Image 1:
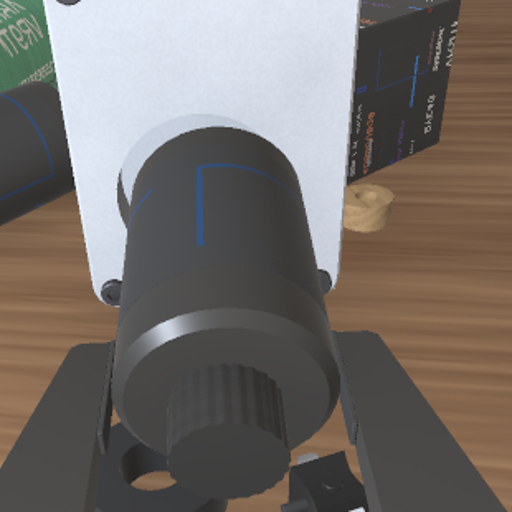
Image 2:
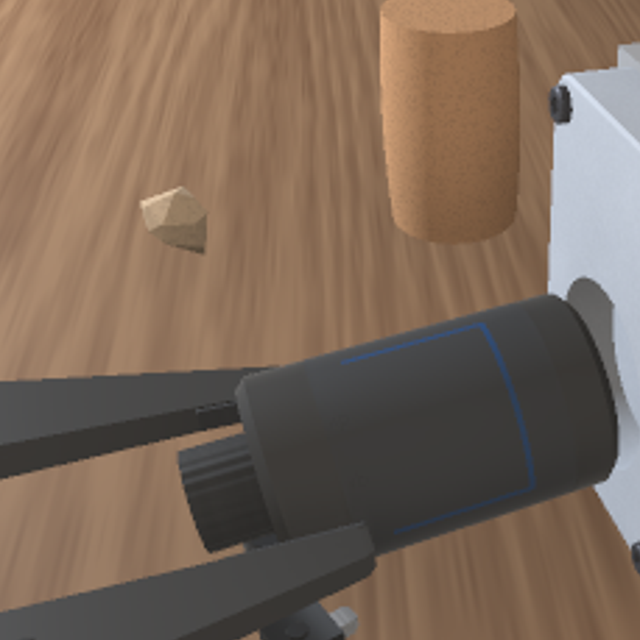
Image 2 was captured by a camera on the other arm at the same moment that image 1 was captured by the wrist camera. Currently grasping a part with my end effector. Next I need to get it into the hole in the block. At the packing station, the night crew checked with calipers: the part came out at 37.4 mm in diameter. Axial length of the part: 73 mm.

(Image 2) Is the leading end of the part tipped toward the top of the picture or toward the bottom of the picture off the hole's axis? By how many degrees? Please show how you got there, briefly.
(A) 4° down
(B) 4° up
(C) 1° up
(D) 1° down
Leading end at (583, 385)
50 mm back along its center line: (324, 463)
If it were straight, that would be at (320, 442)
The difference has a component of 21.0 px toward the bottom of the picture
At about 5.63 px/mm, that's 21.0 / 5.63 = 3.7 mm
Its back end leans asin(3.7 / 50) = 4° that way, so its leading end points toward the top of the picture
Answer: B
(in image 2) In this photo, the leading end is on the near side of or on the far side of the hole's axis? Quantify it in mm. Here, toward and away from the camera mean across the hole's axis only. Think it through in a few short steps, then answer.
Image 2: leading end at (583, 385), hole at (598, 374)
Image 1: leading end at (215, 201), hole at (200, 197)
Let g be the gap along the axis, d the offset away from image 2's camera, and s the offset downward in image 2
s ≈ 1.4 mm
In image 2 it looks 3.3 mm out along the axis: 0.94 g + 0.35 d = 3.3
In image 1 it looks 3.3 mm across the axis (right is positive): -0.72 d + 0.69 s = 3.3
Solving: g = 4.7 mm, d = -3.2 mm
Answer: Near side, 3.2 mm
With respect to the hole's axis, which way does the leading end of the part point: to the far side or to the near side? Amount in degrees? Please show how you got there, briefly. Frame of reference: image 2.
If it were straight, the part would be seen about 71° from end-on
It's seen about 74° from end-on
Its back end leans 74 - 71 = 3° to the far side, so its leading end points to the near side
Answer: Near side, 3°
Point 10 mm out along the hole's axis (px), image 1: (201, 217)
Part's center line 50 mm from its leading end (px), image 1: (223, 357)
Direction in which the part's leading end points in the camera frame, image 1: [0.01, -0.70, 0.71]
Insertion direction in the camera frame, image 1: [0.02, -0.63, 0.78]
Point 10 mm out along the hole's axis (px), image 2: (551, 384)
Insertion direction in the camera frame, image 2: [0.93, -0.21, 0.30]
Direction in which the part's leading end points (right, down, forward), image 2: [0.93, -0.28, 0.24]
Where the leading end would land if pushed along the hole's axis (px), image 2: (606, 380)
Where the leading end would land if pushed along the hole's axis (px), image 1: (215, 192)
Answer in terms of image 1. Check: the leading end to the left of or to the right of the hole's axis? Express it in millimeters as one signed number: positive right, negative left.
3.3
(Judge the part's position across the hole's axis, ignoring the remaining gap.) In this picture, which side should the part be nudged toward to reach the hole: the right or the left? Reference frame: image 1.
It should be nudged toward the left.
